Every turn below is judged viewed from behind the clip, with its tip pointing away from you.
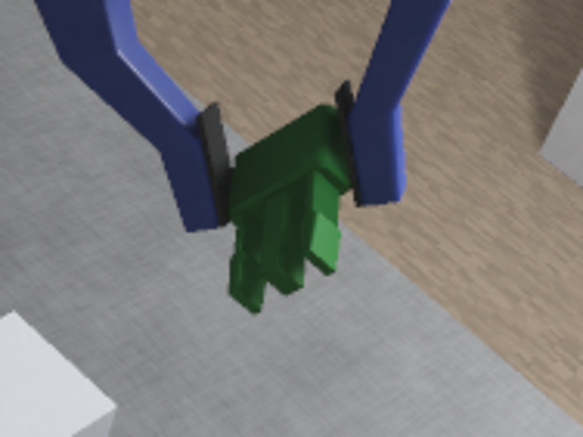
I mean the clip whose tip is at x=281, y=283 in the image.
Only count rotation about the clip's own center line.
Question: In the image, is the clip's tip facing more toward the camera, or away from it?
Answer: toward
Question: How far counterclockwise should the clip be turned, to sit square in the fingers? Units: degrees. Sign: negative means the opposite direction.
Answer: 25
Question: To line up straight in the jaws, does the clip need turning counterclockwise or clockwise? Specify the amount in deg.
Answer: counterclockwise, 25 degrees
